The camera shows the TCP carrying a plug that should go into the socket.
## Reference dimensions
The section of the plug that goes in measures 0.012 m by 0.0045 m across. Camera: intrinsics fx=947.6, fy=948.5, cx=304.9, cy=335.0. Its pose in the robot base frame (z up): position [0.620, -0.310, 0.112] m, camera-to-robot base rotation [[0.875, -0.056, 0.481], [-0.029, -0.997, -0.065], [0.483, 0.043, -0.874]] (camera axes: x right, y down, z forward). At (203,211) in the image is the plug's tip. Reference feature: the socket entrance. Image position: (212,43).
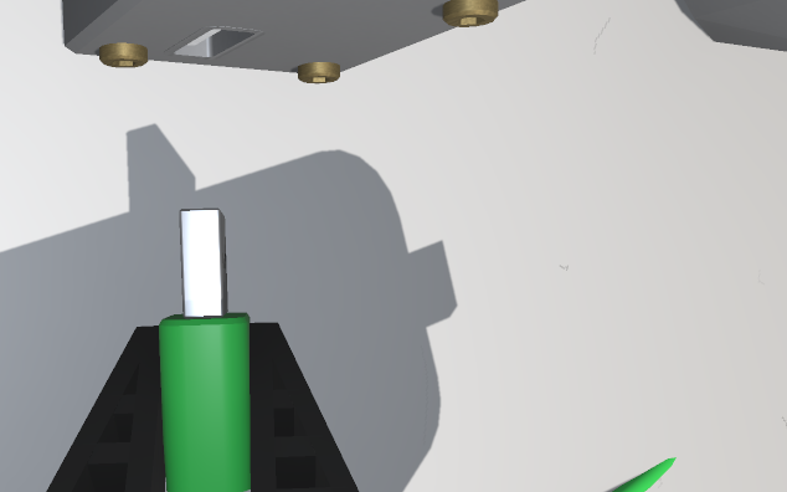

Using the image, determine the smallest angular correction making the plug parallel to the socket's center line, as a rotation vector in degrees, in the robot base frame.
[0, 0, 0]
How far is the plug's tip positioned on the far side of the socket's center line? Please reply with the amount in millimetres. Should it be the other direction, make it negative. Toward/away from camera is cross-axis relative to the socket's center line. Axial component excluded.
-2.0
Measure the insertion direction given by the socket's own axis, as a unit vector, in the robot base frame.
[0.00, 1.00, 0.00]
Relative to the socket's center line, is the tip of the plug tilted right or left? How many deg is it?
0.0 deg
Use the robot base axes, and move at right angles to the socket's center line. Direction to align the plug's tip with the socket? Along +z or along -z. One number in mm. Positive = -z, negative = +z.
+1.1
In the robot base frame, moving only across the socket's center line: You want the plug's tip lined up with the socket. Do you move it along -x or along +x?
+x
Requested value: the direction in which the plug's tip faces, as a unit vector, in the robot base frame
[0.00, 1.00, 0.00]
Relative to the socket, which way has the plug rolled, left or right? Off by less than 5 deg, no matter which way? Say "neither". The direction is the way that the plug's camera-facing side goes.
left
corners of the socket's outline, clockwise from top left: (171,53), (213,28), (256,32), (211,57)
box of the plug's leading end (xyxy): [178, 207, 224, 215]
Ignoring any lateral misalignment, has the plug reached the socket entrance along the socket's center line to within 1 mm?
no
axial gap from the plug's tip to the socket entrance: 19.6 mm
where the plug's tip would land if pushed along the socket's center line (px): (196,39)
